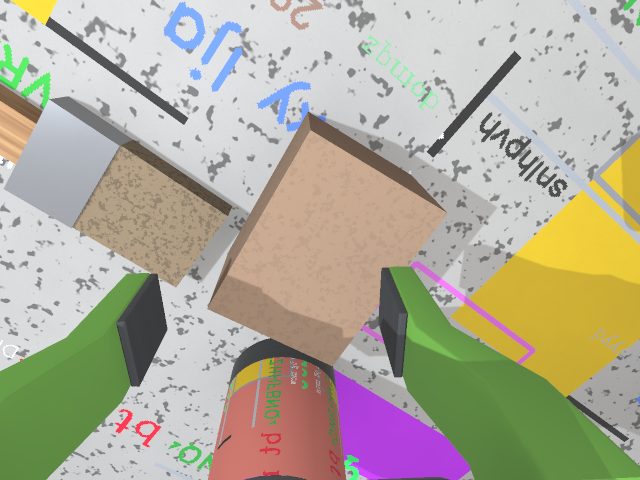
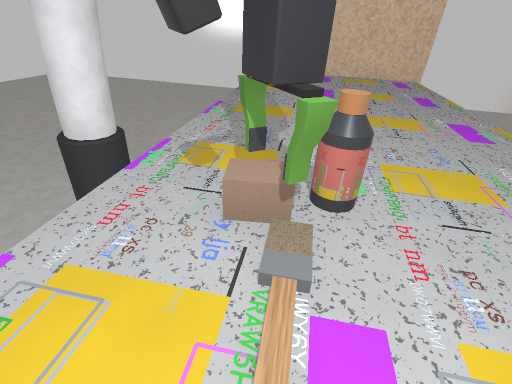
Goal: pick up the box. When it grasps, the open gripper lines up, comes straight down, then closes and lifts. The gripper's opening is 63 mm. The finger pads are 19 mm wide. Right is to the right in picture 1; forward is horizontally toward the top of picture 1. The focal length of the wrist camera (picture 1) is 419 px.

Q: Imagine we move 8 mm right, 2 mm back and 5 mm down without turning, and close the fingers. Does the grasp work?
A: No

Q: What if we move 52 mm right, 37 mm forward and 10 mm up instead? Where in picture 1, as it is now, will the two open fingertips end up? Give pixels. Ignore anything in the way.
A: (348, 184) and (607, 180)

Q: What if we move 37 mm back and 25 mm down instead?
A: (197, 351) and (362, 346)

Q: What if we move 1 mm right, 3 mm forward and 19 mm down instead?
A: (183, 263) and (374, 259)

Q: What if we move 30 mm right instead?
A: (266, 299) and (478, 293)

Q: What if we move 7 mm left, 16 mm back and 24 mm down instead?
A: (168, 306) and (345, 301)

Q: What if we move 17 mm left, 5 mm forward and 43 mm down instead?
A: (148, 230) and (315, 227)
